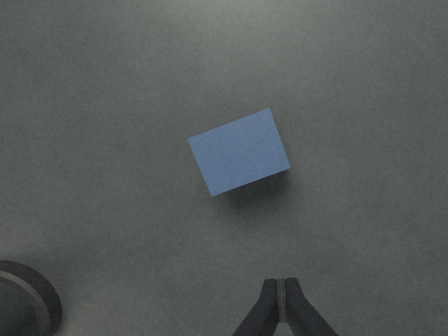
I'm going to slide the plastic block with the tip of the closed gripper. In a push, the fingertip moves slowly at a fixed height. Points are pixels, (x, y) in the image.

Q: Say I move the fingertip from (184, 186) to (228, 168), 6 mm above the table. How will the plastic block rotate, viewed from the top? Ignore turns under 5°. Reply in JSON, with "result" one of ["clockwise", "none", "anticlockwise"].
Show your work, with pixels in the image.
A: In the image, it goes mostly right.
The center of mass is at (242, 150).
The push's line passes below the center of mass.
Pushing right, below the center of mass, turns it counterclockwise.
Answer: {"result": "anticlockwise"}
